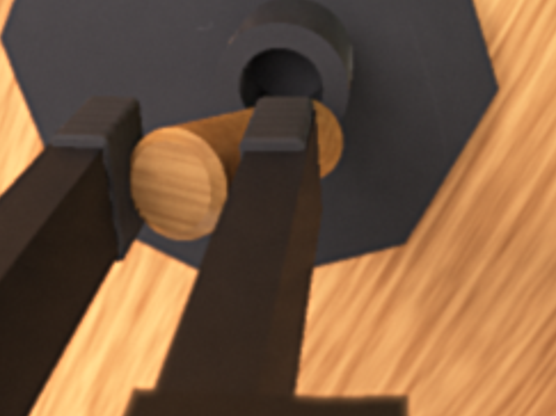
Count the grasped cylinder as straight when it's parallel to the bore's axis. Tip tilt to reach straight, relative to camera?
9° toward the camera.
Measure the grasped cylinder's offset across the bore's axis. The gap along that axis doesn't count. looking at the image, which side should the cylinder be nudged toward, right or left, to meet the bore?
left
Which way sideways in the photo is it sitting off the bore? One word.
right
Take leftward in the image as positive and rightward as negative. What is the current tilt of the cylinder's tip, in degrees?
-20°
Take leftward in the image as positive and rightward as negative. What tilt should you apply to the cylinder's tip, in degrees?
20°
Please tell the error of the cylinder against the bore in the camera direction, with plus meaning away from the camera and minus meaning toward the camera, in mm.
+6 mm
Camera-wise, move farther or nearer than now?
Nearer
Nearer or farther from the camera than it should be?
farther
